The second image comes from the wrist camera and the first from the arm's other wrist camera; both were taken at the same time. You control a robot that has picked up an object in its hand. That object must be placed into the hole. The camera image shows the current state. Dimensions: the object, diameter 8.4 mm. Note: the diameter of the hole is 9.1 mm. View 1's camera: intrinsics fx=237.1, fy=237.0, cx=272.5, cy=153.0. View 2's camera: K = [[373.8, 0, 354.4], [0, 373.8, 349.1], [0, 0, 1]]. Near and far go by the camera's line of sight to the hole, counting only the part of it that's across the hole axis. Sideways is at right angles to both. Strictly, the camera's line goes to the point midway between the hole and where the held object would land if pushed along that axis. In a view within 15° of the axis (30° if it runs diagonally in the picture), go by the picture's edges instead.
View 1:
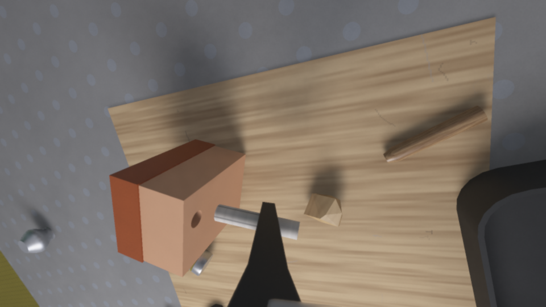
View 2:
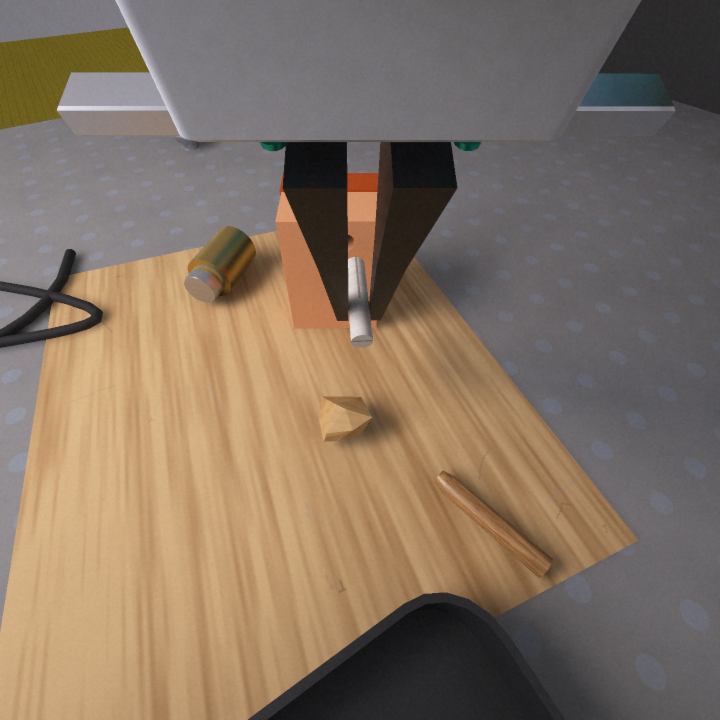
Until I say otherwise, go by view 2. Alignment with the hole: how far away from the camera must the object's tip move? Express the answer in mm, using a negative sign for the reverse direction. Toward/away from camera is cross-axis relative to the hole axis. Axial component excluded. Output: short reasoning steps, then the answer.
View 2: leading end at (354, 264), hole at (344, 242)
View 1: leading end at (217, 212), hole at (196, 219)
Let g be the gap along the axis, d the offset away from view 2's camera, and s the offset to the right in view 2
s ≈ 4.5 mm
In view 2 it looks 9.0 mm out along the axis: 0.58 g + 0.82 d - 0.02 s = 9.0
In view 1 it looks 8.4 mm out along the axis: 0.9 g + 0.32 d - 0.3 s = 8.4
Solving: g = 9.2 mm, d = 4.6 mm
=> -4.6
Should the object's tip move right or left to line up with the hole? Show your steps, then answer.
Leading end at (354, 264), hole at (344, 242)
Gap along the axis ≈ 9.2 mm
Pushed straight in, it lands at (354, 251)
Its miss has a component of 10.0 px right
Scale that way ≈ 2.22 px/mm
Offset = 10.0 / 2.22 = 4.5 mm
=> left
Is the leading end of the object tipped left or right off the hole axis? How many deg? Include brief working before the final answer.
Leading end at (354, 264)
30 mm back along its center line: (359, 317)
If it were straight, that would be at (356, 313)
The difference has a component of 3.8 px right
At about 2.55 px/mm, that's 3.8 / 2.55 = 1.5 mm
Its rear end leans asin(1.5 / 30) = 3° that way, so its leading end points left
=> left, 3°
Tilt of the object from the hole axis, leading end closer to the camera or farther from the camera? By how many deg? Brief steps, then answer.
If it were straight, the object would be seen about 38° from end-on
It's seen about 44° from end-on
Its rear end leans 44 - 38 = 6° farther from the camera, so its leading end points closer to the camera
=> closer, 6°
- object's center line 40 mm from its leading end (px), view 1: (295, 230)
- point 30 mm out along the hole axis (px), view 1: (250, 238)
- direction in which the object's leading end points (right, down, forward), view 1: [-0.97, -0.17, 0.17]
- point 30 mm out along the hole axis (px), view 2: (344, 288)
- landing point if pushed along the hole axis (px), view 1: (202, 207)
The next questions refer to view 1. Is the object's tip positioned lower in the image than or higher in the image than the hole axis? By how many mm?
higher, 6.5 mm
